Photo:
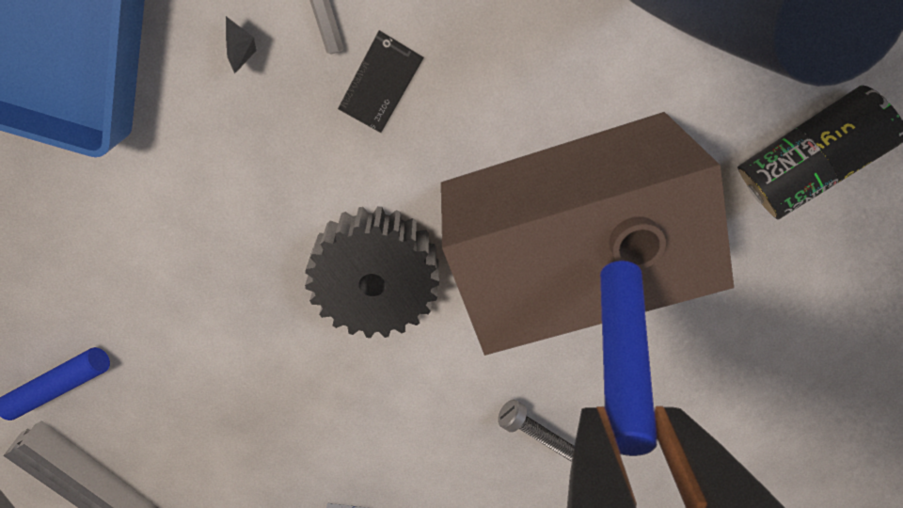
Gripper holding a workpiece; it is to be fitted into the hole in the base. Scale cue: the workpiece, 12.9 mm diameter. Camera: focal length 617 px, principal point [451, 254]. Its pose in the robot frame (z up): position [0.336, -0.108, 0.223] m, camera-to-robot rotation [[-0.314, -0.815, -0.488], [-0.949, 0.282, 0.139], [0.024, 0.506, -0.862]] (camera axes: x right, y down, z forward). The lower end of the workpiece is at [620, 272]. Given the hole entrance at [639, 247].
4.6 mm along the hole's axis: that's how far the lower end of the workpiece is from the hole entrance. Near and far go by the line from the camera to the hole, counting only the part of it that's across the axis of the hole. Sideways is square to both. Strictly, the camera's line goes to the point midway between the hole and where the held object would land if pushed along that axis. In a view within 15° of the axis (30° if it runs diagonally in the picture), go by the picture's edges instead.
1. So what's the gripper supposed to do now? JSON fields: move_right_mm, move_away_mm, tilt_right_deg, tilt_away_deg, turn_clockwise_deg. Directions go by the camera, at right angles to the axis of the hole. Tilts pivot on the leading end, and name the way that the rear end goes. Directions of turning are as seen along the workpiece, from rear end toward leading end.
{"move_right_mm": 8.9, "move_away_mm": -2.5, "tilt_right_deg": 17, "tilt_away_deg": -10, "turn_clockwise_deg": 0}

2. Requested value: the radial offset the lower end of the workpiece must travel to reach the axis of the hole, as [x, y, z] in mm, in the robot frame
[4.4, -8.2, 0.0]

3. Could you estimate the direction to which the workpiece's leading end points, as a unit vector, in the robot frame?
[0.23, -0.24, -0.94]

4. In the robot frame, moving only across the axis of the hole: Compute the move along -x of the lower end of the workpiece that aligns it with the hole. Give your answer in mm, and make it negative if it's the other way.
-4.4

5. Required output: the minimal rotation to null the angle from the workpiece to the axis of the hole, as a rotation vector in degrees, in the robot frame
[14, 13, 0]
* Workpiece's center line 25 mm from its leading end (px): [624, 336]
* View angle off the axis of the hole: 35°
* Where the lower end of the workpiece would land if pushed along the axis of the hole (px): [617, 265]
